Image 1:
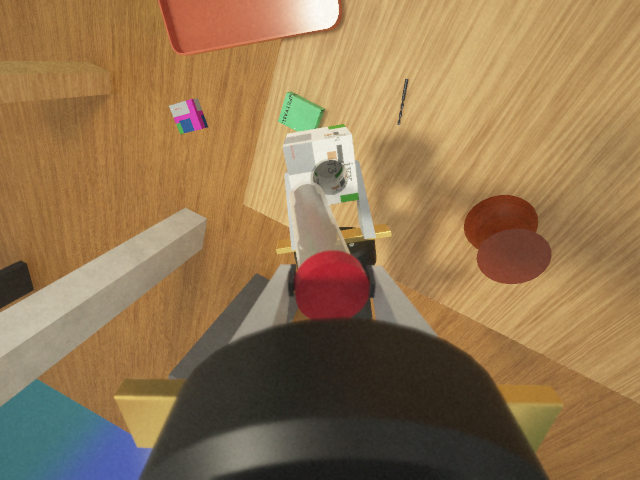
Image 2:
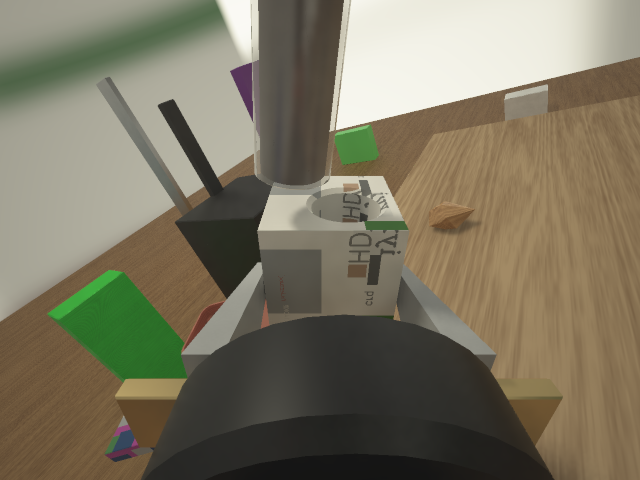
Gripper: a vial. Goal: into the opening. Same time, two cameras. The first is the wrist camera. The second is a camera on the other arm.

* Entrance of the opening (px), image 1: (330, 178)
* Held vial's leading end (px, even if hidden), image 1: (306, 197)
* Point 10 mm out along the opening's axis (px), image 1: (331, 182)
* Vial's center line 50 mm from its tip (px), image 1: (314, 225)
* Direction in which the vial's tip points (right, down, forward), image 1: [-0.13, -0.47, 0.87]
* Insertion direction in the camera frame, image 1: [-0.03, -0.47, 0.88]
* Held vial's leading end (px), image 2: (292, 175)
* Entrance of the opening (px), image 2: (346, 203)
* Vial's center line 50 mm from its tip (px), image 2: (301, 5)
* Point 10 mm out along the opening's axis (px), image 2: (347, 180)
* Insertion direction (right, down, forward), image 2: [0.00, 0.84, 0.54]
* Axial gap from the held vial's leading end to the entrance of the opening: 14.7 mm
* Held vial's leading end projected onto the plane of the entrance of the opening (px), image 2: (294, 211)
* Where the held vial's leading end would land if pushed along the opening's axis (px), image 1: (306, 191)
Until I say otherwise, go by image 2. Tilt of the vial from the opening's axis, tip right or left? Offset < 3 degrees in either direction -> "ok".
Left
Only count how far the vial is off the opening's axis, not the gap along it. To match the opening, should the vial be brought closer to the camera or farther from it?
Farther
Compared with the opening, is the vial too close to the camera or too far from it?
Too close
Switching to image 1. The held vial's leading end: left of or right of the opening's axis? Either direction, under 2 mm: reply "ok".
Left
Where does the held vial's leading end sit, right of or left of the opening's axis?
Left
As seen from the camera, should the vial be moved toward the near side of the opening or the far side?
near
